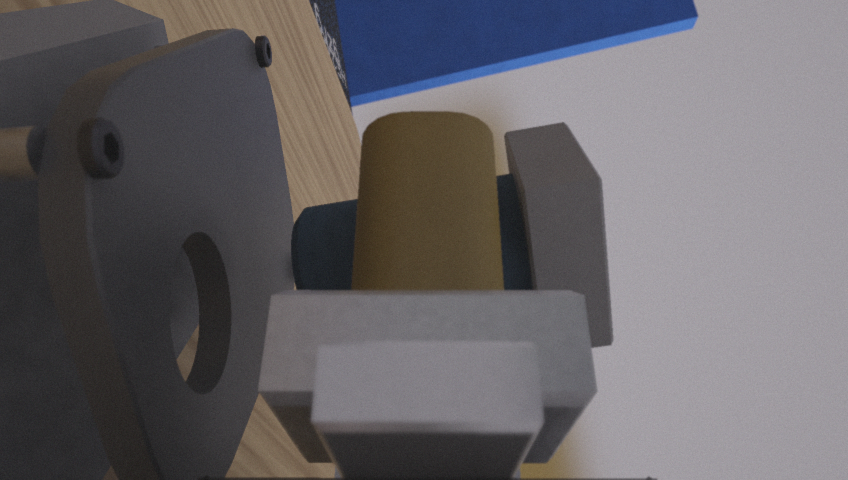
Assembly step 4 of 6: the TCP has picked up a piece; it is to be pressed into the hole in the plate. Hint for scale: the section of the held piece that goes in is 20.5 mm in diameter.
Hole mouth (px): [204, 312]
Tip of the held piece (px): [308, 269]
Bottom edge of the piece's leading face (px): [316, 322]
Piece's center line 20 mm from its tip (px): [428, 251]
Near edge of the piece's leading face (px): [292, 269]
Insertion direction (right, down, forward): [-1.00, 0.06, 0.04]
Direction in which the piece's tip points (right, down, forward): [-0.98, 0.15, 0.10]
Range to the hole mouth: 9.1 cm
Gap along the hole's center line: 9 mm
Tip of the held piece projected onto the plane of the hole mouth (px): [253, 273]
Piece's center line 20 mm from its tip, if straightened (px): [429, 262]

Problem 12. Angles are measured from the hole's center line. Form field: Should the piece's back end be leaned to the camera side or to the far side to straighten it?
The back end should be leaned 3.9° to the far side.

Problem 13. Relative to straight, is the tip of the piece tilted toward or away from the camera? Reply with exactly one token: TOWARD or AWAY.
AWAY

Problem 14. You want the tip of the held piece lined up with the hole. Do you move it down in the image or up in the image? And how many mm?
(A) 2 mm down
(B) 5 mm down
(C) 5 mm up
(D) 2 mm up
B

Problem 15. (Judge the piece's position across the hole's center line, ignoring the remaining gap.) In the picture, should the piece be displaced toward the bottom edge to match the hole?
Yes

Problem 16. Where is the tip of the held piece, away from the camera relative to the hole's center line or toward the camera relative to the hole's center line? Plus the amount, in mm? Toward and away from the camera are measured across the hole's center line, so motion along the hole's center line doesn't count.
Away, 22 mm

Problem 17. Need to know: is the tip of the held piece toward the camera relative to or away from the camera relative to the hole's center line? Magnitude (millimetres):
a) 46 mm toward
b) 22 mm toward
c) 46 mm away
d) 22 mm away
d

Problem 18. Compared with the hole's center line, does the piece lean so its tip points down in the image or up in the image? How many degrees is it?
Down, 5.0°

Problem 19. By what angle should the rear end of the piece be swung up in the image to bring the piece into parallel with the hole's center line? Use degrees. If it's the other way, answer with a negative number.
-5.0
